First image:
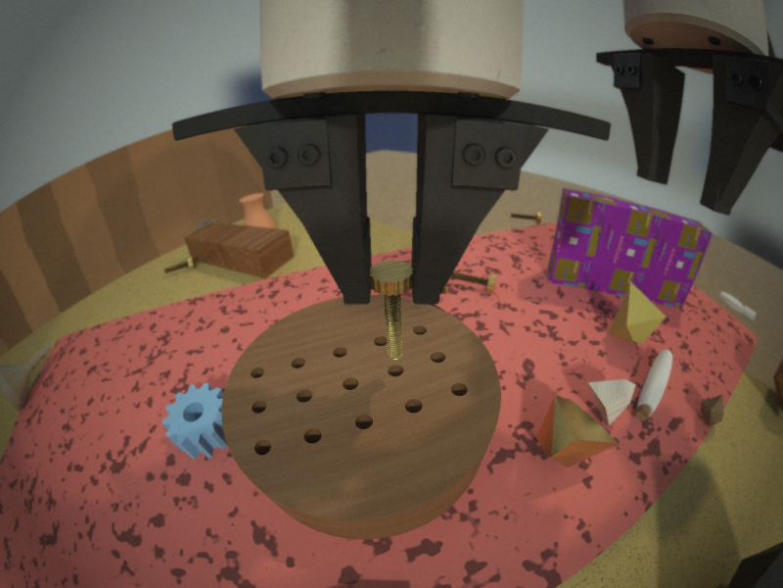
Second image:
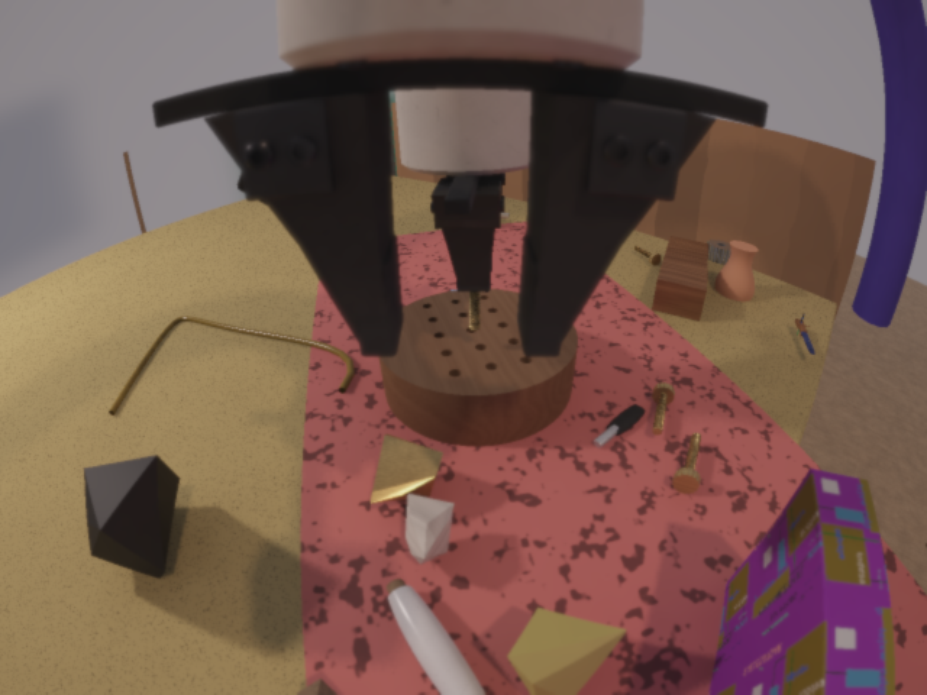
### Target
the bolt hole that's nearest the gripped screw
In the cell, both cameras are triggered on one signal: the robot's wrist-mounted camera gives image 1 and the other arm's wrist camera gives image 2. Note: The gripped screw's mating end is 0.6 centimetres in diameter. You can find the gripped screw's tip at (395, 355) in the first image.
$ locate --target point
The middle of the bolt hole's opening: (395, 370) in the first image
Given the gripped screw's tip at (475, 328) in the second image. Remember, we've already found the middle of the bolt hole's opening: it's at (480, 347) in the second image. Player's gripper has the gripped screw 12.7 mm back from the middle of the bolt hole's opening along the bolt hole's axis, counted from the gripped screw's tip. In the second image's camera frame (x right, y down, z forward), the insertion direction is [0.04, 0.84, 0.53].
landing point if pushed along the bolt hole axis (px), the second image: (475, 347)
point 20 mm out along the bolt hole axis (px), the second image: (480, 316)
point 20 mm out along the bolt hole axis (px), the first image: (393, 336)
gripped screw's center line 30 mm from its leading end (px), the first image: (392, 291)
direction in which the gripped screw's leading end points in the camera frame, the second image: [0.04, 0.84, 0.54]
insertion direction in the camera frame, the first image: [0.05, 0.82, 0.57]
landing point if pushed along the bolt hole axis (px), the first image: (396, 375)

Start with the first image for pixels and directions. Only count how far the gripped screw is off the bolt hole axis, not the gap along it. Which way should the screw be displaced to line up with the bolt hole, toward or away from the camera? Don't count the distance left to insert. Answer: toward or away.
away

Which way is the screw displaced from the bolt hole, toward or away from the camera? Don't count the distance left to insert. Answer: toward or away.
toward
